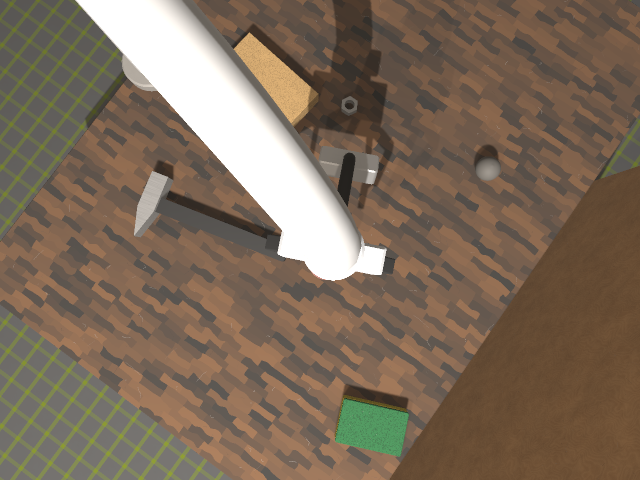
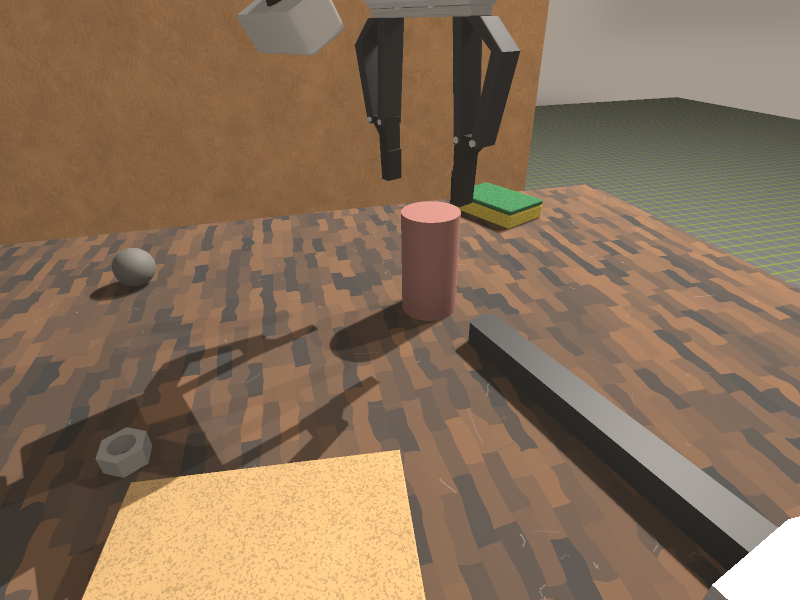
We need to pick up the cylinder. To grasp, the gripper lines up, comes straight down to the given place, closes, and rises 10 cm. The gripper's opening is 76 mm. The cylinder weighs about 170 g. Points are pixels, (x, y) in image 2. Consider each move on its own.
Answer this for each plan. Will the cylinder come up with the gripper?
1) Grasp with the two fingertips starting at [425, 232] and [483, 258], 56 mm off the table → No
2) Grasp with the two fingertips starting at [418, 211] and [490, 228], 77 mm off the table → No
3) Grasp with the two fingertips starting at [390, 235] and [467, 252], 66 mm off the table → Yes
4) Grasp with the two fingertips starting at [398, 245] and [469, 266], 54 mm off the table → Yes
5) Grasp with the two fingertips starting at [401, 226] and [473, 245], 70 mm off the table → Yes
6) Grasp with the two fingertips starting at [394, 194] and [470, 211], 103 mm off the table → No
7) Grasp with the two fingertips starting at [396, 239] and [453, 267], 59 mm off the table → Yes
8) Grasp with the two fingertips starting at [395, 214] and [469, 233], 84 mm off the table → Yes
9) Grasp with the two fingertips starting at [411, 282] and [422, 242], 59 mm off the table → No
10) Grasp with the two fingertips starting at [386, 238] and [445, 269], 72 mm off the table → No
